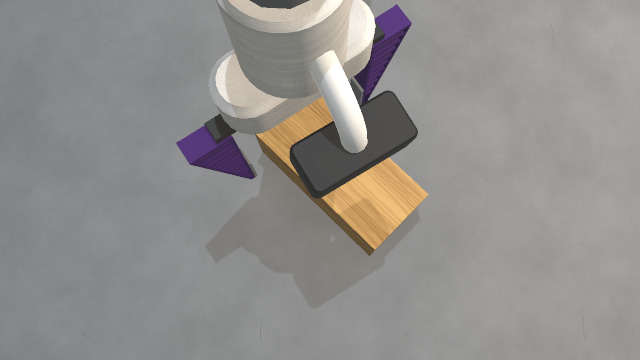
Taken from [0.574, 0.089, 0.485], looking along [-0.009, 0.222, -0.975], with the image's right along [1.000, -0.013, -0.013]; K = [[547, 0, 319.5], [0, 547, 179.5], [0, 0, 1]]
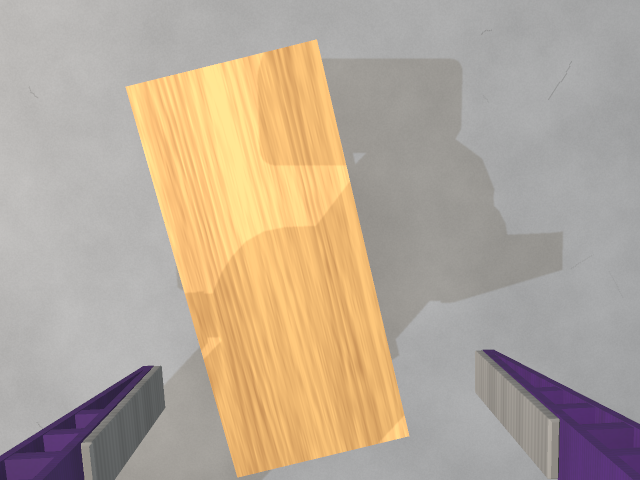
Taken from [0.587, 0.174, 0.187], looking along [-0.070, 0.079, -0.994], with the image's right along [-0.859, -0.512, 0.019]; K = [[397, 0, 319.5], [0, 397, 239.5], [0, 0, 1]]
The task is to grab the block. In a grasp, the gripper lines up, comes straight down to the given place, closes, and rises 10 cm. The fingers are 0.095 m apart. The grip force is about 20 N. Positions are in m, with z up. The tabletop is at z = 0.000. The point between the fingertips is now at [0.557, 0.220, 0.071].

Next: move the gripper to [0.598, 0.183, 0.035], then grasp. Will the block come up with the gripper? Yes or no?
Yes

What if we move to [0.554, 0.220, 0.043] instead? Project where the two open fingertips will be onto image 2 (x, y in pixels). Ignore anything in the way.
[199, 355] and [451, 343]

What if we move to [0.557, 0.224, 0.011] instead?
[208, 332] and [416, 322]

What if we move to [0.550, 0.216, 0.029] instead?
[223, 338] and [452, 327]
